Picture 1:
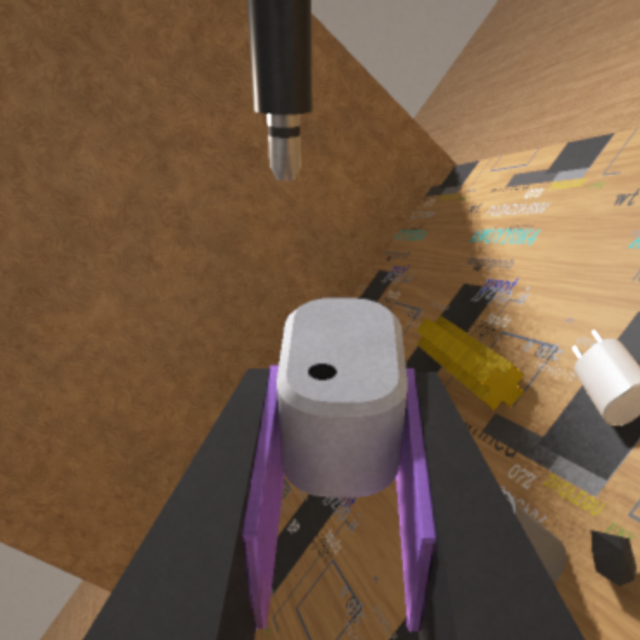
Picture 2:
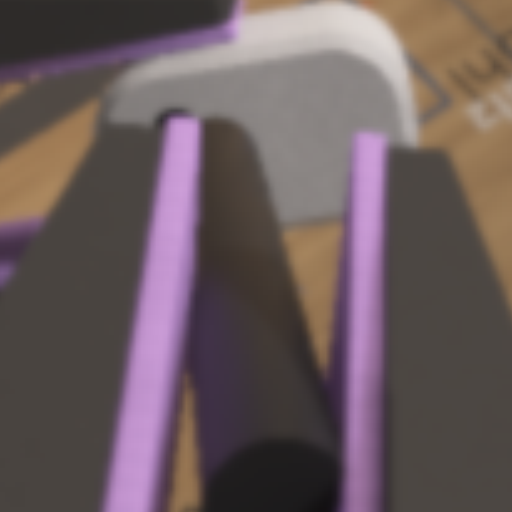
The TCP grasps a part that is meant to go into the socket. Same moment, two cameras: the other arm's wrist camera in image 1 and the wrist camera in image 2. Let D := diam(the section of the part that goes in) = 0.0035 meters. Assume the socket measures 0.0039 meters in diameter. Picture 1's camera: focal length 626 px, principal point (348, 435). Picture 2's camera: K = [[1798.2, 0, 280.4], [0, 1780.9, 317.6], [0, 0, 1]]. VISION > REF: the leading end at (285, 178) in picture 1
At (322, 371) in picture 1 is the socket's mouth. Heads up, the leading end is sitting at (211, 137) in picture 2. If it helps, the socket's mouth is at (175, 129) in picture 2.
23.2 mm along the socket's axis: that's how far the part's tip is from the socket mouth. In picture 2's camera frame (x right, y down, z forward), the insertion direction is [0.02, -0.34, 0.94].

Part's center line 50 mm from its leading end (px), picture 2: (253, 369)
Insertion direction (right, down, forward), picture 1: [-0.02, 0.75, 0.66]
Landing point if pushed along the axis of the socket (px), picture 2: (225, 72)
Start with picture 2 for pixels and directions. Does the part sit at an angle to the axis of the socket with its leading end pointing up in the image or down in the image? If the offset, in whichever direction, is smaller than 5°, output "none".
none
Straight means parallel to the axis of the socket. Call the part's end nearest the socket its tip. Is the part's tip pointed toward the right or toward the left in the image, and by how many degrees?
Toward the left, 5°
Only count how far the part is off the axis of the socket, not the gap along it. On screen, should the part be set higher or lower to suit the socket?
lower
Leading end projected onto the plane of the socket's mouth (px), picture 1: (293, 348)
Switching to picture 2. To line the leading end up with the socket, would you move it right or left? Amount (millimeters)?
Left, 4.5 mm
